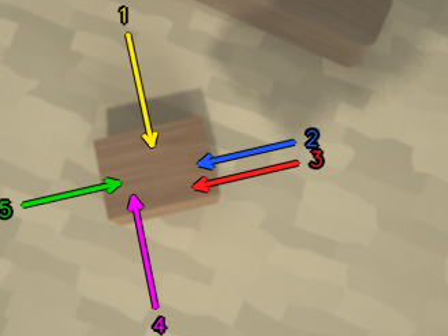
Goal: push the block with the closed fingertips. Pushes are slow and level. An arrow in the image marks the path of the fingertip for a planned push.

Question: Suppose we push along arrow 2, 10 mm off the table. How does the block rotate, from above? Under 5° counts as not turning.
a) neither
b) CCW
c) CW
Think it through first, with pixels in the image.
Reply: The push goes from (293, 142) to (200, 163).
In the image, it goes mostly left.
The center of mass is at (159, 173).
The push's line passes through the center of mass.
Pushing left, through the center of mass, slides it with almost no turn.
Answer: a
